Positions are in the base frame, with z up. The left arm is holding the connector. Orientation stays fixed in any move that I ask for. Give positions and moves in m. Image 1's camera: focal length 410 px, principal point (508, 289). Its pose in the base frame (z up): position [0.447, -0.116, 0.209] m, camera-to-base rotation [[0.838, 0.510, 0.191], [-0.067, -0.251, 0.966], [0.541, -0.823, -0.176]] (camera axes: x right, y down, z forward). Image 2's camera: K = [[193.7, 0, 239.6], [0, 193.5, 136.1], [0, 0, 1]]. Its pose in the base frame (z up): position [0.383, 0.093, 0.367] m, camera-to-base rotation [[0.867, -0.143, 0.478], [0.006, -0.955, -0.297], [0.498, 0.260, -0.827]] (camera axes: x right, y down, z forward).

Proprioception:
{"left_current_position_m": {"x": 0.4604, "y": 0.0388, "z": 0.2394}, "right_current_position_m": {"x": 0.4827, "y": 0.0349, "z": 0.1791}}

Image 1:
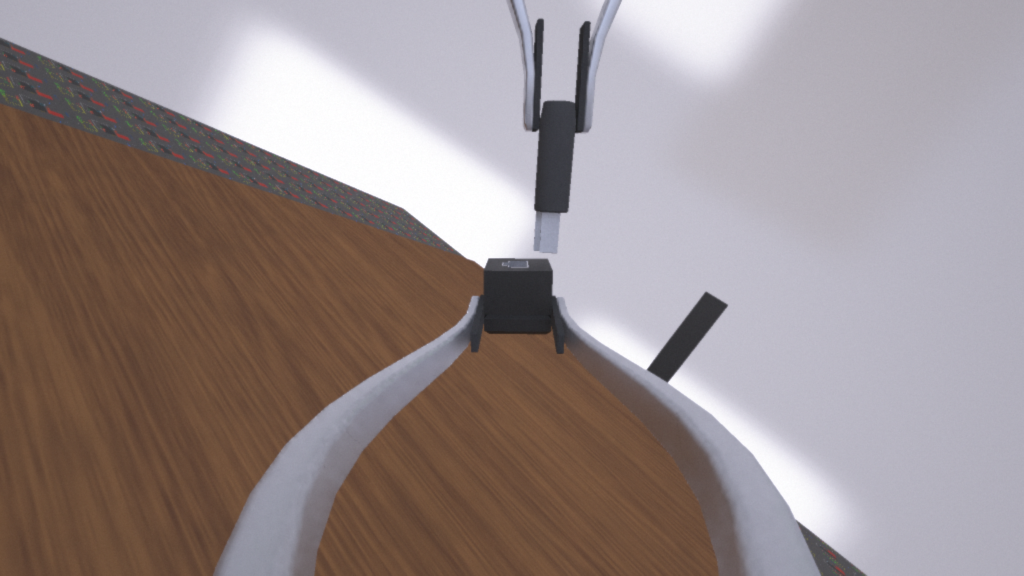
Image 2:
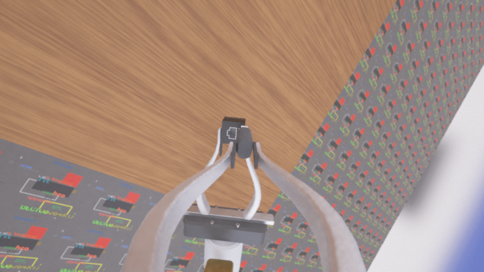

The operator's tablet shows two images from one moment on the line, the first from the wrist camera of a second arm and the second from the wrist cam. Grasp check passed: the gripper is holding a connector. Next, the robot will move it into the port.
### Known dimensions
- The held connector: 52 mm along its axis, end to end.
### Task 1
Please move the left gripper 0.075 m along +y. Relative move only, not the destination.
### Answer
{"x": 0.0000, "y": 0.0750, "z": 0.0000}
